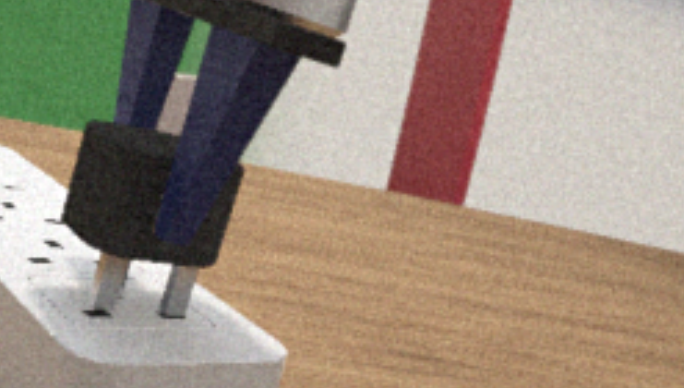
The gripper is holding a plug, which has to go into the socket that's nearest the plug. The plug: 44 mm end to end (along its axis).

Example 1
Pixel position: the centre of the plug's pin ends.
[121, 297]
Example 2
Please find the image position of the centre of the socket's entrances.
[119, 301]
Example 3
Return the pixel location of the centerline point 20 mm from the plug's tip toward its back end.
[141, 229]
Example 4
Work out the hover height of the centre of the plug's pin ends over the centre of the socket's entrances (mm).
1.6
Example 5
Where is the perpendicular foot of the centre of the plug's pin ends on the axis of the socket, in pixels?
[120, 296]
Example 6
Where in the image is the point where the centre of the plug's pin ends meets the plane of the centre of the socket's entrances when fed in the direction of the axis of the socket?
[120, 302]
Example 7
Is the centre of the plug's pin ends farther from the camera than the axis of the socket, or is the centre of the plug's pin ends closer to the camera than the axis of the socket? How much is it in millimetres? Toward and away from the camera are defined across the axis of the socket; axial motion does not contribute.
Hard to tell from this view: somewhere between 5.0 mm closer and 6.0 mm farther. A closer look or another angle would help.
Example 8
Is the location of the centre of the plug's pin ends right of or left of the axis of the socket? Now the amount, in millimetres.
0.2 mm right
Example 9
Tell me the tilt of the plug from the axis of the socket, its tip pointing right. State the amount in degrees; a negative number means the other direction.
-5
